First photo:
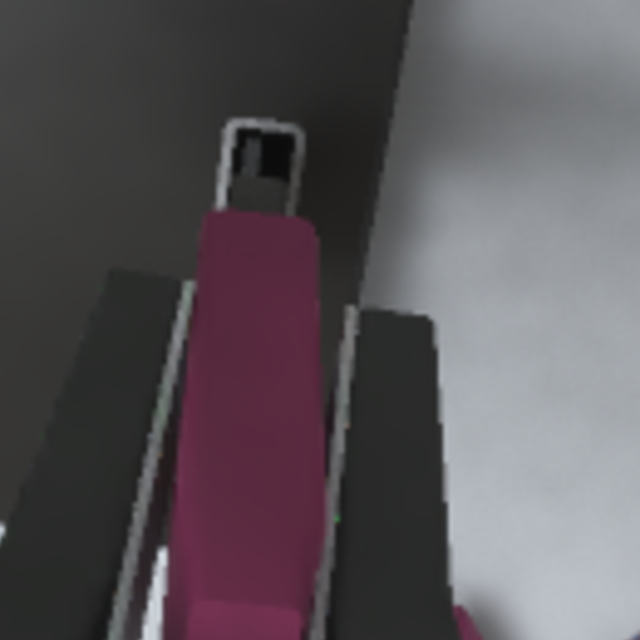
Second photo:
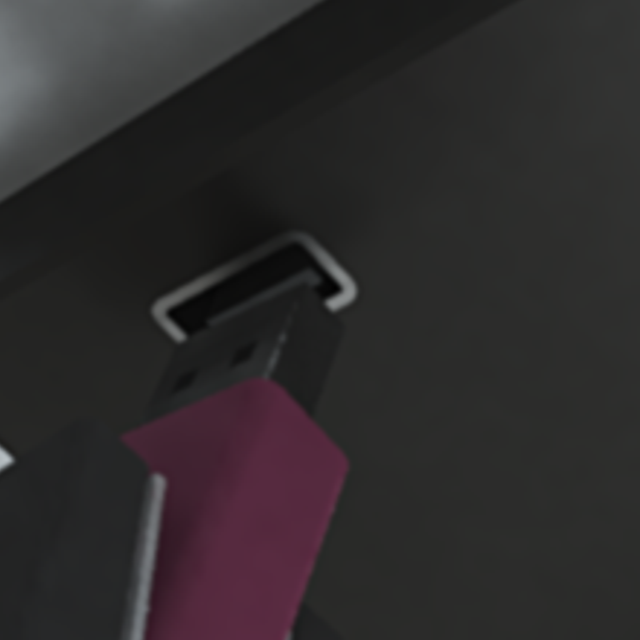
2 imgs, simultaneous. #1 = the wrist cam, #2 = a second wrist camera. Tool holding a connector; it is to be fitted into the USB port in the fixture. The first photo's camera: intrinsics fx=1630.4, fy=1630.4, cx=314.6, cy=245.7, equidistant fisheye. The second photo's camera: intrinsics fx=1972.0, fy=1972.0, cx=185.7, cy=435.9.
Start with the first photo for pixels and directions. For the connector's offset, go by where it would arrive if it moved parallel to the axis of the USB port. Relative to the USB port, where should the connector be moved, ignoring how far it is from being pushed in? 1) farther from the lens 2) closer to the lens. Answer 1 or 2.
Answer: 2
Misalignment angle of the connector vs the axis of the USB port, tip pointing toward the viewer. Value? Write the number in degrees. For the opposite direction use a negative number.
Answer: -3
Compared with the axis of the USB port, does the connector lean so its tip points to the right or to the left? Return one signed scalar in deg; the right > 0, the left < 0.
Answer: -2
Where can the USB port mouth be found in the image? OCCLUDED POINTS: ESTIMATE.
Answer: [257, 194]
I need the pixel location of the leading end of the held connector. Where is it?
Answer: [249, 238]
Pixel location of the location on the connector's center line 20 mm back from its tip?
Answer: [245, 367]
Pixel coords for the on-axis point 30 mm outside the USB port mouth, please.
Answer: [231, 404]
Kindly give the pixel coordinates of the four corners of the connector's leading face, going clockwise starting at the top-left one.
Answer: [231, 172], [285, 178], [267, 301], [215, 296]
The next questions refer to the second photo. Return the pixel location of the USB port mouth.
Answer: [252, 301]
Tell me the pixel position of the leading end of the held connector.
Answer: [260, 333]
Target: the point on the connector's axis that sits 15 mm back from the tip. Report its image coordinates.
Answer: [192, 493]
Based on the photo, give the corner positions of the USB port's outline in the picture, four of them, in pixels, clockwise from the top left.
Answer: [161, 311], [298, 238], [347, 290], [209, 359]
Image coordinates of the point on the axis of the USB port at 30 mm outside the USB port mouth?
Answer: [142, 636]
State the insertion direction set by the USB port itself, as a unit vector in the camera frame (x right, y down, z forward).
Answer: [0.24, -0.70, 0.68]
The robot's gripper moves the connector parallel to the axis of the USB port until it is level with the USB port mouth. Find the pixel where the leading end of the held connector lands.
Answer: [274, 291]
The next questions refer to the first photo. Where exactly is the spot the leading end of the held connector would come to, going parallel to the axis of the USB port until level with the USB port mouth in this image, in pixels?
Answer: [253, 212]
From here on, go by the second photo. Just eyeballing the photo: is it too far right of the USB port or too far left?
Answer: It's too far right.
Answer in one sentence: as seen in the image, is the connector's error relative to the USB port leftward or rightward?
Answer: Its error is rightward.
